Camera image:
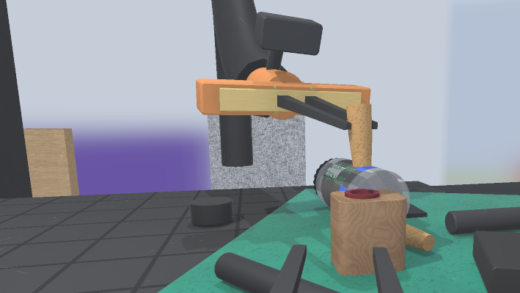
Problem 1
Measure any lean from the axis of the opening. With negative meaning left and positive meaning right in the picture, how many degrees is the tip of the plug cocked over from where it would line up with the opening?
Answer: 4°
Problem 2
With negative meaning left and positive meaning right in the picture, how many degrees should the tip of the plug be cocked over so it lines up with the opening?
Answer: -4°
